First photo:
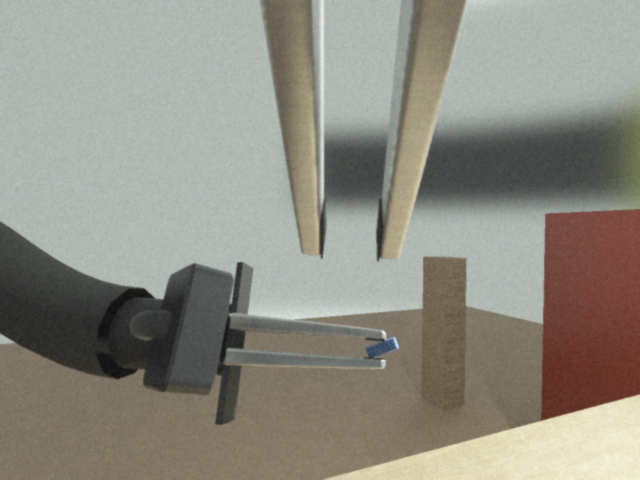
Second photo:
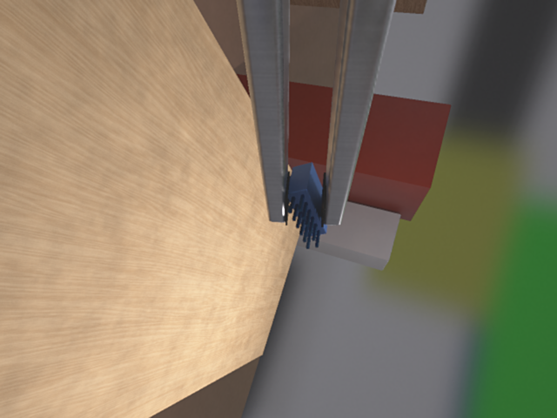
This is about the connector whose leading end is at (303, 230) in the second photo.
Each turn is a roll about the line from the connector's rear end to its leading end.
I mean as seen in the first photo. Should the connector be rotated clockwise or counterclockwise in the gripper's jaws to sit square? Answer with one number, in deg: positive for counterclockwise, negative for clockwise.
-22.1
